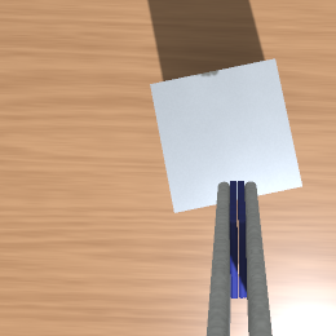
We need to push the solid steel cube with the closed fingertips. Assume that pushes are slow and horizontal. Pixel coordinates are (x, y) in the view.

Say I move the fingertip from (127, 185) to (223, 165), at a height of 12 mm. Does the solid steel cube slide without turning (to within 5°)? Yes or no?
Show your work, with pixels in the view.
In the view, it goes mostly right.
The center of mass is at (226, 127). Projected to the push's height, it's at (227, 123).
The push's line passes below the center of mass.
Pushing right, below the center of mass, turns it counterclockwise.
Answer: No
